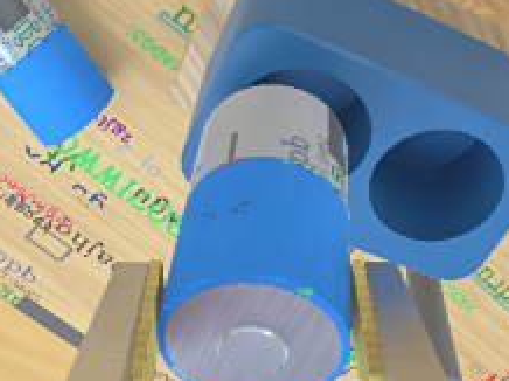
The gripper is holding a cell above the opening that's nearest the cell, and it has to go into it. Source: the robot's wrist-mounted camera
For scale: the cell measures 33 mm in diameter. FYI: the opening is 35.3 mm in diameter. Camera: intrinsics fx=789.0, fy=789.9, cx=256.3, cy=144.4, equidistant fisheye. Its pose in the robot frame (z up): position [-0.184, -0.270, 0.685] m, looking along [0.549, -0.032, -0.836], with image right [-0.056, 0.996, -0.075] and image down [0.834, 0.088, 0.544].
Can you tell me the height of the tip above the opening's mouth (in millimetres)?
11.3 mm
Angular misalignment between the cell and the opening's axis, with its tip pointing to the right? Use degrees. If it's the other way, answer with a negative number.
0.0
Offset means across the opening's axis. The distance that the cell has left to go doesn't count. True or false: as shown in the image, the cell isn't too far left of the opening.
False
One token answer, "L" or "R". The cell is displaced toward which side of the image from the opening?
L
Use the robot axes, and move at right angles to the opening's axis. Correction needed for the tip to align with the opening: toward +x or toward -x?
+x
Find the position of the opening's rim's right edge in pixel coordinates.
[371, 138]
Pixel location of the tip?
[273, 147]
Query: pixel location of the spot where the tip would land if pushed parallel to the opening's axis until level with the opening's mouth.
[276, 121]
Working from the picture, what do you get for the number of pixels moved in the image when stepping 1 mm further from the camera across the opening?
3.5
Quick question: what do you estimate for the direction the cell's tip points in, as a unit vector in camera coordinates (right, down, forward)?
[0.07, -0.54, 0.84]
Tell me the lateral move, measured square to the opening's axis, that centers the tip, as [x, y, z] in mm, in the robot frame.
[2.6, 5.7, 0.0]
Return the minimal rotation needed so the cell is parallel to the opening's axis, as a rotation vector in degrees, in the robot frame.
[0, 0, 0]
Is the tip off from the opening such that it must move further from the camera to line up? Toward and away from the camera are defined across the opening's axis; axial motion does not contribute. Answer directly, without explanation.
yes
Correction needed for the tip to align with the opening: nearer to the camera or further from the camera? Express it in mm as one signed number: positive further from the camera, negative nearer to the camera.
2.7
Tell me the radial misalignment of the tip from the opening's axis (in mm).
6.3 mm
